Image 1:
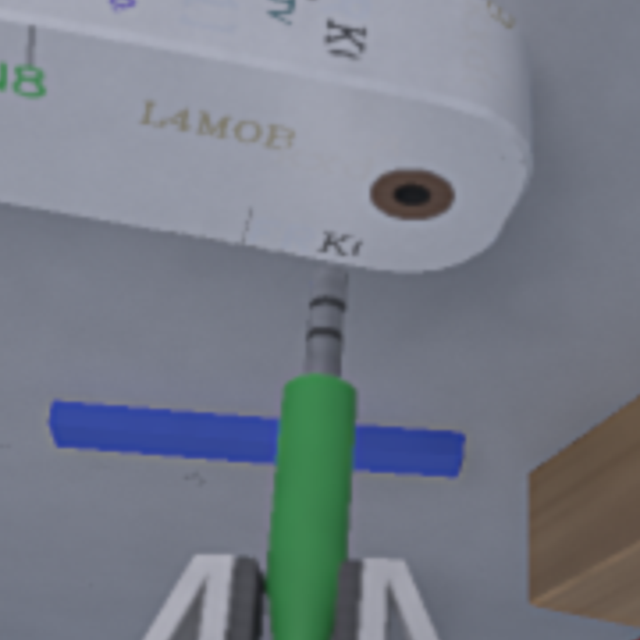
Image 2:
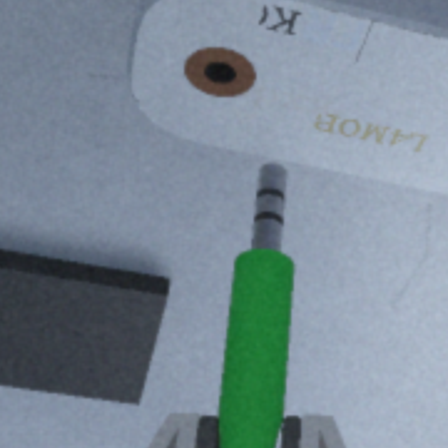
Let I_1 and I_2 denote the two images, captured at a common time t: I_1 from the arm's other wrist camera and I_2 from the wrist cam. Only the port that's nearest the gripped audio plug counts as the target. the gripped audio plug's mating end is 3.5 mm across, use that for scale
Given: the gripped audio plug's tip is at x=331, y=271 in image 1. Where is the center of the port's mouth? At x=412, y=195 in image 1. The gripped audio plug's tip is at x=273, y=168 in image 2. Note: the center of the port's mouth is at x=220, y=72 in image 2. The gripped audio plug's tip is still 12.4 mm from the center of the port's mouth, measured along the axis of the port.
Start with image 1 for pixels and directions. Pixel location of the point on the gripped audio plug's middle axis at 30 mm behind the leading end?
x=307, y=551
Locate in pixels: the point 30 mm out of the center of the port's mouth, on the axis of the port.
x=400, y=449
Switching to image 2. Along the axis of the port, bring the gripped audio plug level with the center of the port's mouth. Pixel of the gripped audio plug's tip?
x=280, y=94
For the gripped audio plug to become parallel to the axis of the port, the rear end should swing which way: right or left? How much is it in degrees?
0 deg
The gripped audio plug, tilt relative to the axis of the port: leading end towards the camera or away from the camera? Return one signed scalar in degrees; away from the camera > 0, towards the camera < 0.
-1
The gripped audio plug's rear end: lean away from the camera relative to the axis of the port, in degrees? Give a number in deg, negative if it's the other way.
1
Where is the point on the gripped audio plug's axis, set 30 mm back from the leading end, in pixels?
x=253, y=390
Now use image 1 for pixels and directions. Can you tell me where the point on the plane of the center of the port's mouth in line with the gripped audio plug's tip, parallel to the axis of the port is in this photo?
x=339, y=172
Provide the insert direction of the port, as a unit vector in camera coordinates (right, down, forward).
[0.01, -0.86, 0.52]
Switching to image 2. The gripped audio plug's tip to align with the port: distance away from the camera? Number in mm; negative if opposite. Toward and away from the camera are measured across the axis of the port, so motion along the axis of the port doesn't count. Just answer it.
-2.4
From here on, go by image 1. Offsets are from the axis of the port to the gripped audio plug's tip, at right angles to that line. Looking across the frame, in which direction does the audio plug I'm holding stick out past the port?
To the left.
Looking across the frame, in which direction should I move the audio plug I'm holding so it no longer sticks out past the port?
To the right.
